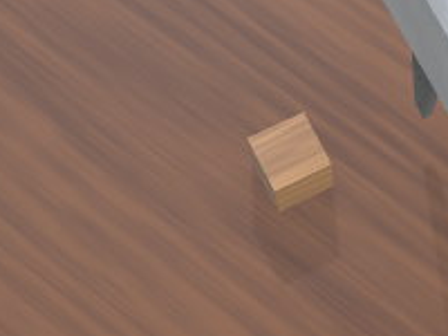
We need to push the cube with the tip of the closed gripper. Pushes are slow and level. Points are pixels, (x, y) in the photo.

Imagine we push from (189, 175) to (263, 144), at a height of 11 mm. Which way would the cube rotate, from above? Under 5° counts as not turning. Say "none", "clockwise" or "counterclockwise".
clockwise

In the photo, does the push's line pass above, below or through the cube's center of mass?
Above it

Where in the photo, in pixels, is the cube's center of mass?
(290, 162)
